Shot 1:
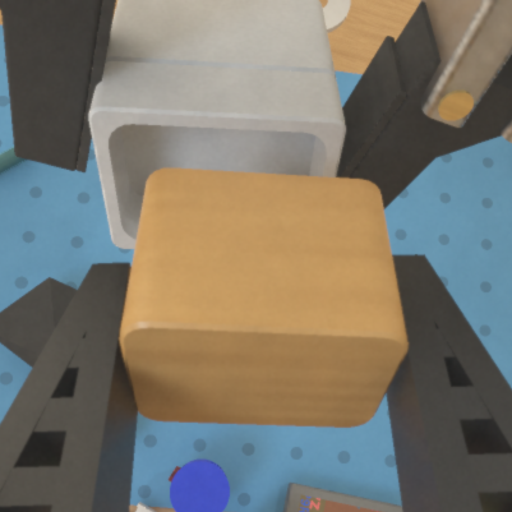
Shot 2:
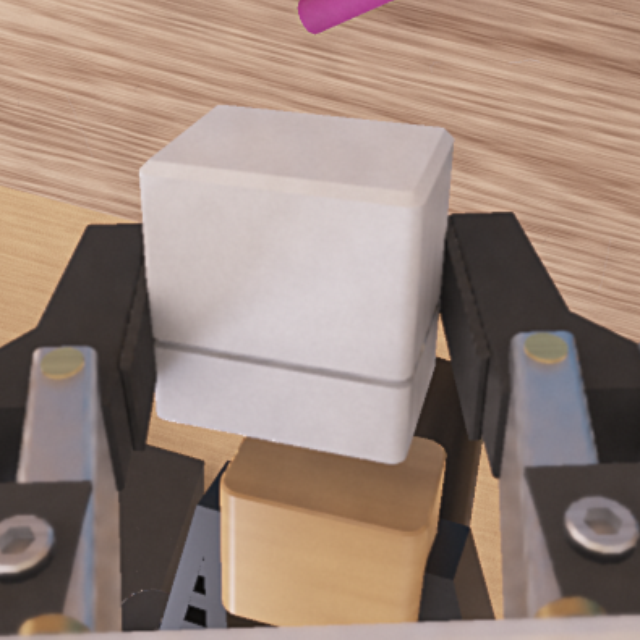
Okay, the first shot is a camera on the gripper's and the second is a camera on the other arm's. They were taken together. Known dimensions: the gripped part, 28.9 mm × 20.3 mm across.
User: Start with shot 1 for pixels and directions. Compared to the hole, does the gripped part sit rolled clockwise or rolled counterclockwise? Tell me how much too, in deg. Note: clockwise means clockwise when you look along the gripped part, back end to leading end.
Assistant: 0°
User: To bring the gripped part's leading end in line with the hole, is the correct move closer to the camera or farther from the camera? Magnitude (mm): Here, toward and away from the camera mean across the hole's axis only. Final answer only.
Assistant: 1.7 mm farther
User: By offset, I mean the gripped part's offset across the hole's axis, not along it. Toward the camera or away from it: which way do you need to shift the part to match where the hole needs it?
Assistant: Away
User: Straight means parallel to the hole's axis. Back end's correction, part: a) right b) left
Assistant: a
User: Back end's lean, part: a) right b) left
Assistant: b
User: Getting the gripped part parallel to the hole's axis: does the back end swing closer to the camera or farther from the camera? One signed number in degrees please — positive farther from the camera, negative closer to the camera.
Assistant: -1
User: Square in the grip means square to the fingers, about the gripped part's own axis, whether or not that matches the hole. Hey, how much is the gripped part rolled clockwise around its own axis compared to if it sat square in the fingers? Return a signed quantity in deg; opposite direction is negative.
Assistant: 5
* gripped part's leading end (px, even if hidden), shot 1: (260, 233)
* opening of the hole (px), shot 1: (218, 192)
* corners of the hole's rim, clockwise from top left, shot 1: (104, 122), (330, 133), (308, 247), (124, 241)
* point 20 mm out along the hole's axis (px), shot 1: (215, 297)
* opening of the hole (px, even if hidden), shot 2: (301, 389)
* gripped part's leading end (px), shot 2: (336, 464)
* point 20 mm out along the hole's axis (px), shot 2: (300, 501)
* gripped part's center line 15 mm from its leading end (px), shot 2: (331, 543)
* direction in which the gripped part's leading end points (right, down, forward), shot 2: [0.03, -0.88, -0.47]
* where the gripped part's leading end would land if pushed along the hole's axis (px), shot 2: (338, 404)
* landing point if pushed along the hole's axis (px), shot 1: (258, 183)
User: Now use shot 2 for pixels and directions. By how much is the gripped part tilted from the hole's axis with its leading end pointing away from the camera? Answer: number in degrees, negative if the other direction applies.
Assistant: -1
